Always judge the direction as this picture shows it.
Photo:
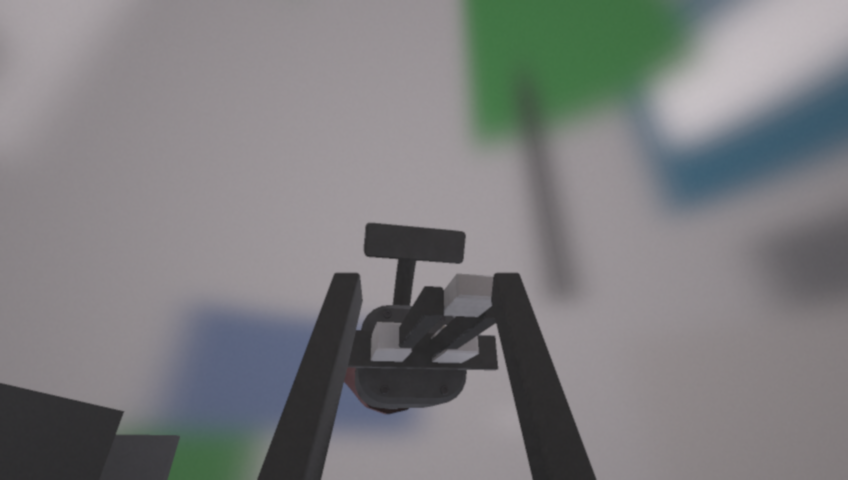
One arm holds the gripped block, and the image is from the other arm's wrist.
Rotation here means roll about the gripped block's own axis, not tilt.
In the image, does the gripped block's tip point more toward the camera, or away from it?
Toward

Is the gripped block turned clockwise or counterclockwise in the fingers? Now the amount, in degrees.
0°
